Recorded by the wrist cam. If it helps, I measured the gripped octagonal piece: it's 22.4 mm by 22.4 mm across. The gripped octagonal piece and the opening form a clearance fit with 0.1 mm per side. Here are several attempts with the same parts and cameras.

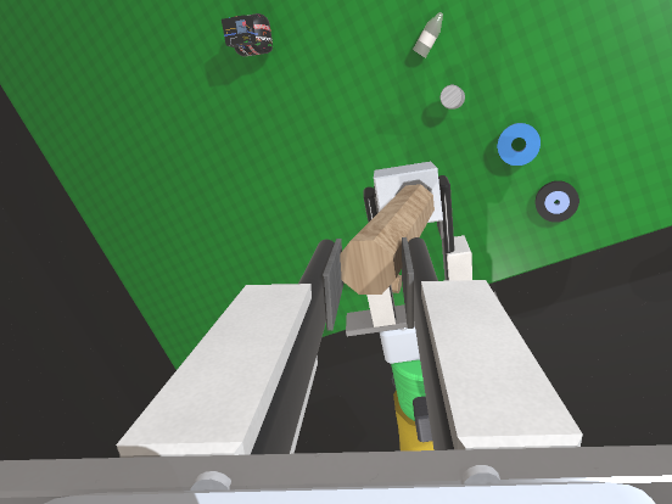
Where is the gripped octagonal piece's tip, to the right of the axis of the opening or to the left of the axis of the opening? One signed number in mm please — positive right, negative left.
0
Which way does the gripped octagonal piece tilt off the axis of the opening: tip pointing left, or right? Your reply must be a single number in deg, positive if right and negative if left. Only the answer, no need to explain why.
+15
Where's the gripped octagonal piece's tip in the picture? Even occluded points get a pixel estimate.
[415, 203]
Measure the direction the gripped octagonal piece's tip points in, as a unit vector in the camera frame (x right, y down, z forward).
[0.25, -0.38, 0.89]

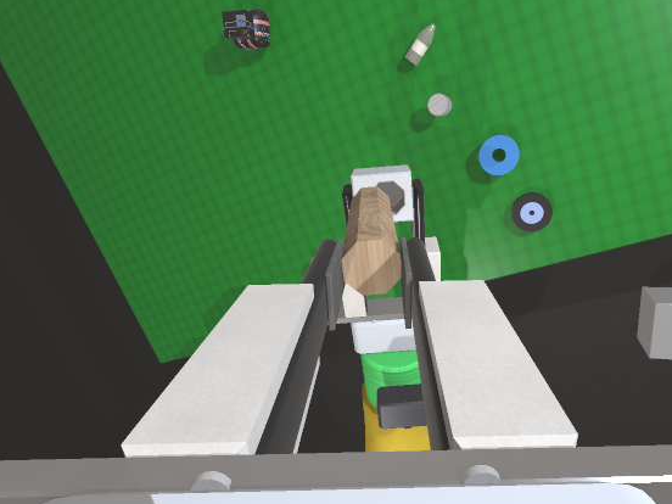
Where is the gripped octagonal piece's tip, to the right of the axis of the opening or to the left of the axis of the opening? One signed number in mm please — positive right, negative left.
-10
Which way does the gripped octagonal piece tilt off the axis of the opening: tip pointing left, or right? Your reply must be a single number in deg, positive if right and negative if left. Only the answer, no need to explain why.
-2
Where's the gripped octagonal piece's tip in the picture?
[370, 205]
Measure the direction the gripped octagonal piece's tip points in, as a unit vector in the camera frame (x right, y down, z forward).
[-0.04, -0.37, 0.93]

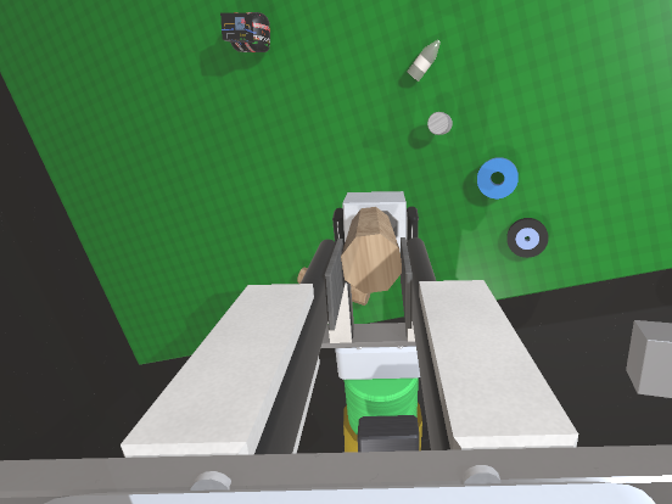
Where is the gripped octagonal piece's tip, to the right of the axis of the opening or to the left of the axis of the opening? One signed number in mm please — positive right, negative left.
-5
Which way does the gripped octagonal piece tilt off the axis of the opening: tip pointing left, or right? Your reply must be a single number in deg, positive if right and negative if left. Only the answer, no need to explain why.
-2
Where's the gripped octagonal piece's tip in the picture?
[370, 225]
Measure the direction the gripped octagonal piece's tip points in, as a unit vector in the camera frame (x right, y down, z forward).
[-0.04, -0.24, 0.97]

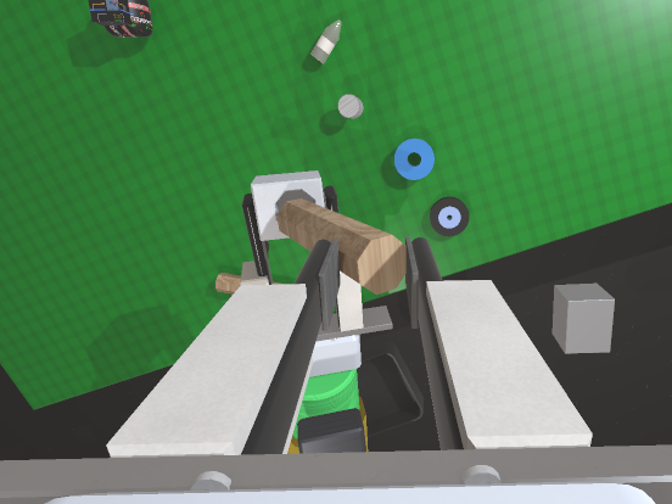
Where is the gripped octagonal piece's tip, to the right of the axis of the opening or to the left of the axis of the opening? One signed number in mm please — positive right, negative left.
0
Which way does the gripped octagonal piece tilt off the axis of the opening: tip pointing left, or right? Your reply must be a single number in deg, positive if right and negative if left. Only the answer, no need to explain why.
-19
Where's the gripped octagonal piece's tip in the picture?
[296, 219]
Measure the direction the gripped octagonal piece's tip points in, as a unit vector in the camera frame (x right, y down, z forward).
[-0.52, -0.27, 0.81]

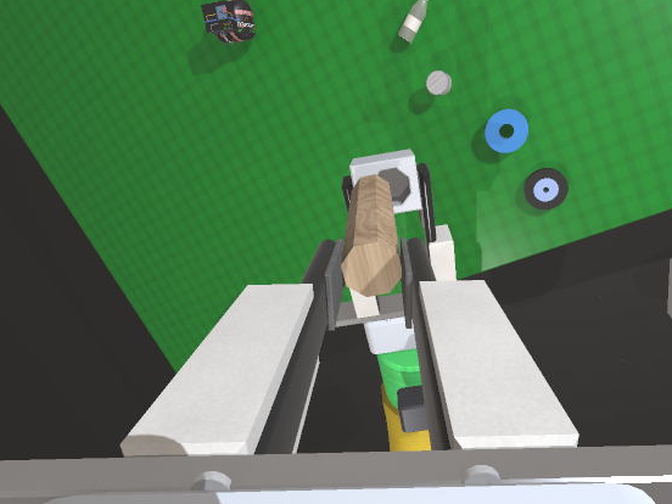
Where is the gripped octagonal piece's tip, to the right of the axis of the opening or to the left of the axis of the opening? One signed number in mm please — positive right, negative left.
-12
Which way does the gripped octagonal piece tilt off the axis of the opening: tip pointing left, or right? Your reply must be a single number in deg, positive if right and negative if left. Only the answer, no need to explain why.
-1
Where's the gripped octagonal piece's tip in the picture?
[371, 193]
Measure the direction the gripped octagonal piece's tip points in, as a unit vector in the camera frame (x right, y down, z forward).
[-0.04, -0.45, 0.89]
